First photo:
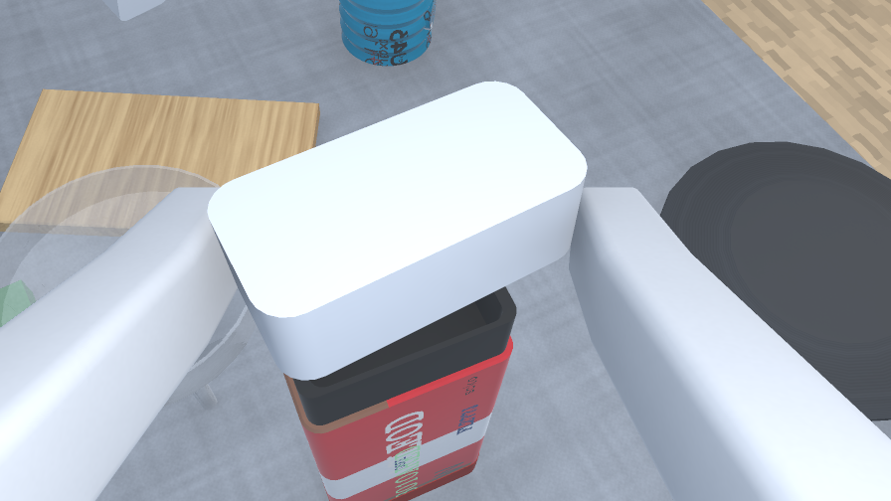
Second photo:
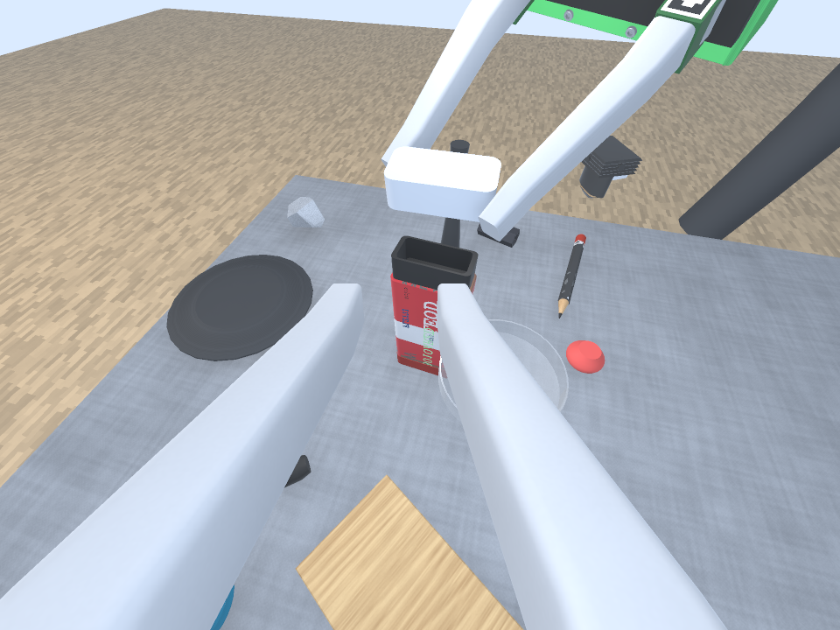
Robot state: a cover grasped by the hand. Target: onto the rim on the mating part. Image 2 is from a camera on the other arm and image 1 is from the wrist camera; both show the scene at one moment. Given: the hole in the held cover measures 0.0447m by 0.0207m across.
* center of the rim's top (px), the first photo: [396, 313]
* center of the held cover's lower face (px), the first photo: [407, 256]
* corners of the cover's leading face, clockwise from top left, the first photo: [226, 265], [498, 148], [584, 247], [290, 394]
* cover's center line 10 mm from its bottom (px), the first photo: [404, 214]
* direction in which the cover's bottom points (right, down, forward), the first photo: [0.00, 0.60, 0.80]
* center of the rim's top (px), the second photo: [434, 254]
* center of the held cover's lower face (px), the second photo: [441, 198]
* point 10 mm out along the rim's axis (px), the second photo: [435, 239]
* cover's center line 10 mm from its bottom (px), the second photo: [442, 180]
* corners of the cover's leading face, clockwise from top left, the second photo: [398, 176], [496, 189], [489, 224], [385, 208]
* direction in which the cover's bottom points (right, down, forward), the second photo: [0.02, 0.53, 0.85]
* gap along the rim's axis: 30.1 mm
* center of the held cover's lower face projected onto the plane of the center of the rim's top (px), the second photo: [438, 248]
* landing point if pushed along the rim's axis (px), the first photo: [406, 339]

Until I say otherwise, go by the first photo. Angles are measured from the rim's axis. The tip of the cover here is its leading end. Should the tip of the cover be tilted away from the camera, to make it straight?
Yes

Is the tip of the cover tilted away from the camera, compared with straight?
No

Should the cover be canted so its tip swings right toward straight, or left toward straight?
Left

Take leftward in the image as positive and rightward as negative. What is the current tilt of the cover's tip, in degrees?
-3°

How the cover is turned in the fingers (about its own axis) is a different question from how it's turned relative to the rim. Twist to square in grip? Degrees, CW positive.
+30°

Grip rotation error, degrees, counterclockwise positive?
+30°

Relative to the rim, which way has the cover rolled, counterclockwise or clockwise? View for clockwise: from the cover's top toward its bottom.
counterclockwise

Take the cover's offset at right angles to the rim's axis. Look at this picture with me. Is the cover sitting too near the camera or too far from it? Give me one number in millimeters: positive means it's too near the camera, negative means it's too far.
+5.3 mm

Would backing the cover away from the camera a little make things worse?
No
